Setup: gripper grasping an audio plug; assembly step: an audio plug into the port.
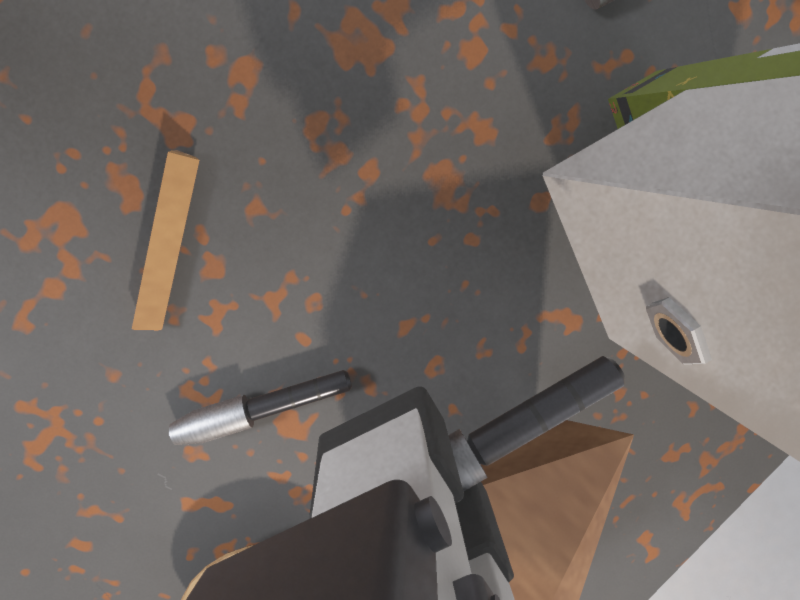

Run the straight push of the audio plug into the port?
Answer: Yes. It's lined up and straight, so guide it straight in.
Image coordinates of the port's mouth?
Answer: (672, 334)
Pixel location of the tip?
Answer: (616, 368)
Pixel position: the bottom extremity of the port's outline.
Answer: (685, 351)
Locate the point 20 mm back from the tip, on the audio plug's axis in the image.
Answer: (521, 424)
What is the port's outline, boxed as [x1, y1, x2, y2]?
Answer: [658, 317, 687, 351]
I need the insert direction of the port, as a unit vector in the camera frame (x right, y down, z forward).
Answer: [0.87, -0.50, 0.01]
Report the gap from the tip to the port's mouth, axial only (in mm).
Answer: 12
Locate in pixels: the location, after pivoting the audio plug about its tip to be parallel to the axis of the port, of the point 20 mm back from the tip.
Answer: (521, 424)
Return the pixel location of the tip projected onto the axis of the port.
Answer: (615, 367)
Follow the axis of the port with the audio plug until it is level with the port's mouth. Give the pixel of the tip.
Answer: (673, 335)
